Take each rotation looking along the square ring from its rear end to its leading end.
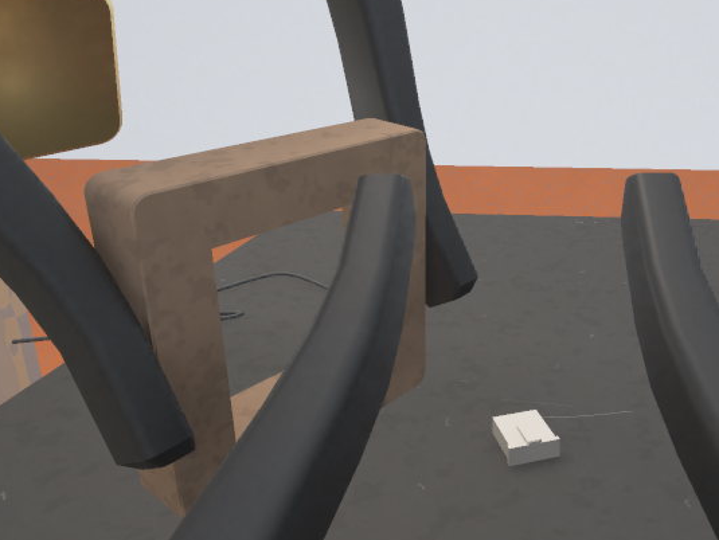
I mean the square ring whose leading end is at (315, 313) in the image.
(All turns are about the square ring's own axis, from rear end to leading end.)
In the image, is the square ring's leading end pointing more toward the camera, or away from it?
Toward
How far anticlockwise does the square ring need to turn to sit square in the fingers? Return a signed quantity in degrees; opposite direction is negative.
-2
